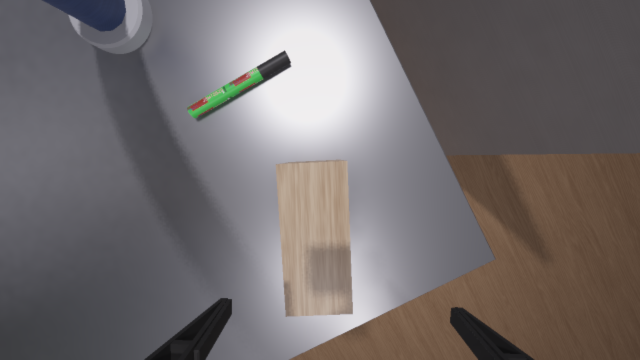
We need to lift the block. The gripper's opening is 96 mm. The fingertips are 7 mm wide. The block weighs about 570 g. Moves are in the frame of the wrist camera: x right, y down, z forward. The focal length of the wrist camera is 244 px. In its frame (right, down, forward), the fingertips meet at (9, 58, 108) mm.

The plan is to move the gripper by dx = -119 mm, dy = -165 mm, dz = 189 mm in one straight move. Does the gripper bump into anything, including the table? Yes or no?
No

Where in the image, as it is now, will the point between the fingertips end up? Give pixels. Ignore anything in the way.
(229, 91)

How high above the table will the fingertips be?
16 mm

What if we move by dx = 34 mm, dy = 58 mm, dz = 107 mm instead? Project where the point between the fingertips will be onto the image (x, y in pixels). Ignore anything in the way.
(368, 310)

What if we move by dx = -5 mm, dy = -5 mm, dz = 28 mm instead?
(326, 275)

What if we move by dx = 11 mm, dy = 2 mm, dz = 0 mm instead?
(365, 315)

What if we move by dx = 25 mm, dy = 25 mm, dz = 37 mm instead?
(377, 318)

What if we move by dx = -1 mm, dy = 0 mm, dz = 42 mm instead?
(333, 273)

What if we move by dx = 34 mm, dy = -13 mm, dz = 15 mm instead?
(405, 267)
